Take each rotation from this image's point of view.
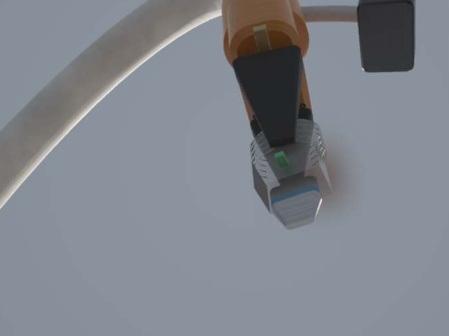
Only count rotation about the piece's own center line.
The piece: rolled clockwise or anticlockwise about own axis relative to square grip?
anticlockwise
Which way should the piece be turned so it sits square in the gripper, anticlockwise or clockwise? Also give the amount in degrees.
11° clockwise
